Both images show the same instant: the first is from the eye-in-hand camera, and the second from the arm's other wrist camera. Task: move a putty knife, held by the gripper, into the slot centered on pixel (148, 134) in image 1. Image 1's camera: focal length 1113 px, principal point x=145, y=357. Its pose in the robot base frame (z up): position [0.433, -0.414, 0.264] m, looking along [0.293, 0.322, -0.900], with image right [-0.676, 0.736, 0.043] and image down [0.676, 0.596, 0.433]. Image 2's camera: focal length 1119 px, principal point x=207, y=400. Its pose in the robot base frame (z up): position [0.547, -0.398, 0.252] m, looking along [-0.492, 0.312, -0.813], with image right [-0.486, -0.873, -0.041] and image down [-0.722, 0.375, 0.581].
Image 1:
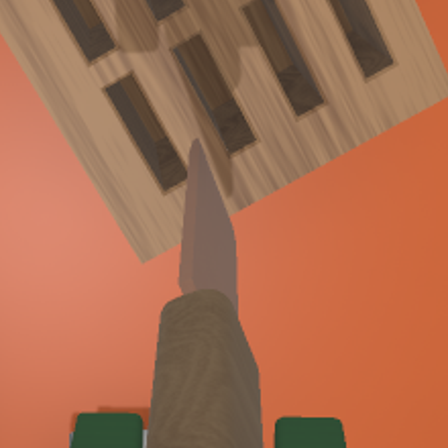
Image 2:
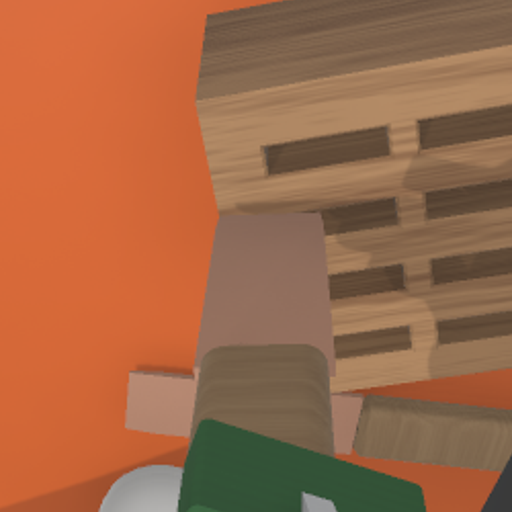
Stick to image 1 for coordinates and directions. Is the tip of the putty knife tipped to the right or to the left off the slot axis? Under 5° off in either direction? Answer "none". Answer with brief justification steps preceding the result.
Tip at x=213, y=183
50 mm back along its center line: x=210, y=299
If it were straight, that would be at x=246, y=282
The difference has a component of 38.8 px to the left
At about 6.77 px/mm, that's 38.8 / 6.77 = 5.7 mm
Its tail end leans asin(5.7 / 50) = 7° that way, so its tip points to the right
Answer: right
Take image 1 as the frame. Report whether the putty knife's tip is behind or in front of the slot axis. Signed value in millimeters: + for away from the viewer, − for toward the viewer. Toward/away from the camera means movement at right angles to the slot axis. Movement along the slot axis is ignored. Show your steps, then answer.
Image 1: tip at x=213, y=183, slot at x=148, y=134
Image 2: tip at x=270, y=216, slot at x=327, y=152
Let g be the gap along the axis, d the offset away from image 1's camera, and s the offset to the right in image 1
s ≈ 9.6 mm
In image 1 it looks 11.1 mm out along the axis: 0.25 g + 0.96 d - 0.08 s = 11.1
In image 2 it looks 10.1 mm out along the axis: 0.4 g - 0.2 d + 0.9 s = 10.1
Solving: g = 8.7 mm, d = 10.1 mm
Answer: 10.1
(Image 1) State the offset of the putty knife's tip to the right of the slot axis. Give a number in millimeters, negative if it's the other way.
9.6
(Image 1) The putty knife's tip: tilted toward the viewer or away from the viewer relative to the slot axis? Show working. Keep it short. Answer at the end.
Tip at x=213, y=183
50 mm back along its center line: x=210, y=299
If it were straight, that would be at x=246, y=282
The difference has a component of 8.3 px away from the viewer
At about 6.2 px/mm, that's 8.3 / 6.2 = 1.3 mm
Its tail end leans asin(1.3 / 50) = 1° that way, so its tip points toward the viewer
Answer: toward
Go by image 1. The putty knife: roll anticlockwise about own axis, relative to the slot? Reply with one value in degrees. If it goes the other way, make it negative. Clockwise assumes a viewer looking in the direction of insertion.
-8
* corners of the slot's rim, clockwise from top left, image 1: x=104, y=89, x=131, y=74, x=190, y=178, x=164, y=192
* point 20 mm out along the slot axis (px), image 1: x=153, y=163
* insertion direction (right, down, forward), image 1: [-0.04, -0.43, 0.90]
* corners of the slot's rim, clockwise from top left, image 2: x=263, y=148, x=387, y=127, x=390, y=156, x=268, y=177
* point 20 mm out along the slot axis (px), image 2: x=332, y=198
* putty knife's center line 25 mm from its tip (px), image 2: x=268, y=267
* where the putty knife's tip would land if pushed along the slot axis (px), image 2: x=269, y=195
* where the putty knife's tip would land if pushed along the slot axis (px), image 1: x=208, y=170
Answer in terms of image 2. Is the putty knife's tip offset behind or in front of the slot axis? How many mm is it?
7.9 mm behind
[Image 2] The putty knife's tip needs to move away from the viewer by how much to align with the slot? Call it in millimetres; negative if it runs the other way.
-7.9
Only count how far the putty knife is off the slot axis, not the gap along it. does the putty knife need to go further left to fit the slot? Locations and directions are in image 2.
no
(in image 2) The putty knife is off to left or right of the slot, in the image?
Left
